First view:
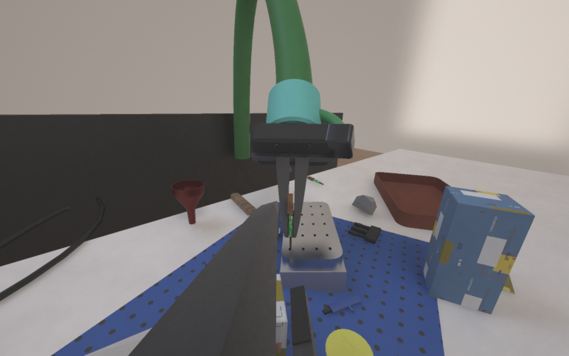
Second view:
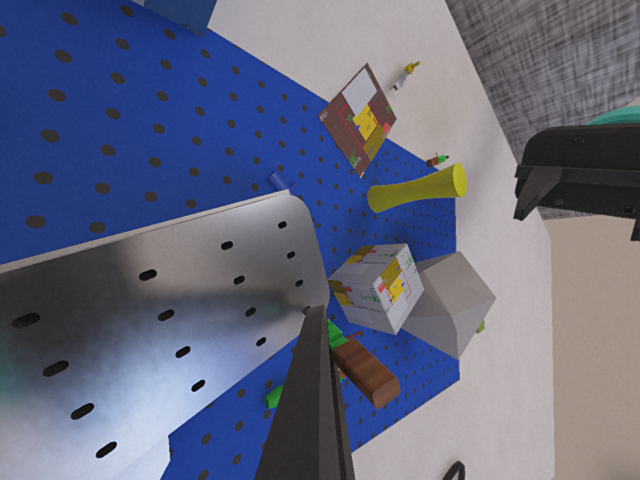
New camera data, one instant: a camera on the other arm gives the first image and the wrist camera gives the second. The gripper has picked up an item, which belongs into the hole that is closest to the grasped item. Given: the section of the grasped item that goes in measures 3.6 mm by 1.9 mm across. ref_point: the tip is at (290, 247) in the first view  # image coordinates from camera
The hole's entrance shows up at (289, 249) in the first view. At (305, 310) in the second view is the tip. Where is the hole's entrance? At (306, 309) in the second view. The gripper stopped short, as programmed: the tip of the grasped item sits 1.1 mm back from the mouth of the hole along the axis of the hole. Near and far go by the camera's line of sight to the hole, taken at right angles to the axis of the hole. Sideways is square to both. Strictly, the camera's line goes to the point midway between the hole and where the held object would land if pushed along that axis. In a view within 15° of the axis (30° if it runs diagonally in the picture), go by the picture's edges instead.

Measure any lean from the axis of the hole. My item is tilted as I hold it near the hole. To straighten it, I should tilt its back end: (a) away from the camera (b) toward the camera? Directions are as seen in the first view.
b

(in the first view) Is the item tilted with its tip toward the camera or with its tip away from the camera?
It's tilted 17.4° with its tip toward the camera.
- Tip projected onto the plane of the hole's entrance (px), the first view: (290, 248)
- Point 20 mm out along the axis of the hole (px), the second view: (339, 322)
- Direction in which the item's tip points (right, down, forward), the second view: [-0.41, -0.10, 0.91]
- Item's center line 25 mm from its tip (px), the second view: (332, 337)

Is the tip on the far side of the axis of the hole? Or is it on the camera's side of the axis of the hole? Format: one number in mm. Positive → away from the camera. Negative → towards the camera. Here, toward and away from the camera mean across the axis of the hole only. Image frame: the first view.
1.3

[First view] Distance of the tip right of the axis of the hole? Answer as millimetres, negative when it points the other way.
0.7
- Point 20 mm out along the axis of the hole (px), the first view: (288, 231)

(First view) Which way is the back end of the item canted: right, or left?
It's canted right.

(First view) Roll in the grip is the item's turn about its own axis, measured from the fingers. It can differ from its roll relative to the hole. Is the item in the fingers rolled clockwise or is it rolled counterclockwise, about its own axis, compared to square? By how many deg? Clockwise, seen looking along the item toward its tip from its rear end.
Hard to tell from this view: probably between 10.0 degrees clockwise and 22.0 degrees counterclockwise. A closer look or another angle would help.

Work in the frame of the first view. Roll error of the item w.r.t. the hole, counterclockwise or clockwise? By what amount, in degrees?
Unclear from this view: probably between 10.0 degrees clockwise and 23.0 degrees counterclockwise. A closer look or another angle would help.
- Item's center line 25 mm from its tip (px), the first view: (290, 222)
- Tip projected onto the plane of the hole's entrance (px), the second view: (304, 310)
